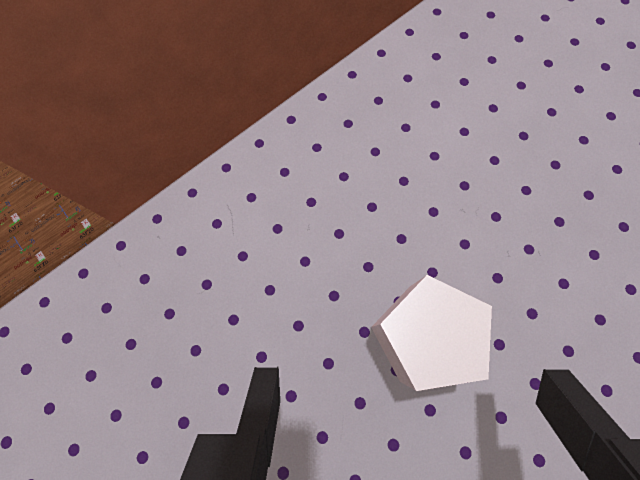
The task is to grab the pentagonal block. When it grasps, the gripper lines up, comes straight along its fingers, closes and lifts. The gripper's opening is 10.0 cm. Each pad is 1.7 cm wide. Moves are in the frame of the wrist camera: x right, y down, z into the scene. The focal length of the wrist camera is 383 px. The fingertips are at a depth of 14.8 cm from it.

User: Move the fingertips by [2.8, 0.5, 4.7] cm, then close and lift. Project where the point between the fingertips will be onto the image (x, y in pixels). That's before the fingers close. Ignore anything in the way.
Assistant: [441, 361]

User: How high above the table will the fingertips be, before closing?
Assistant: 1.2 cm

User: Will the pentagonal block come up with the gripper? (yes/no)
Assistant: yes

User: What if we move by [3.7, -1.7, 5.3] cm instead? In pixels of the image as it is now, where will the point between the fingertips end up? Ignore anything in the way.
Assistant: [456, 314]

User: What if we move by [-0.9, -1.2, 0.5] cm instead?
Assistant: [382, 351]
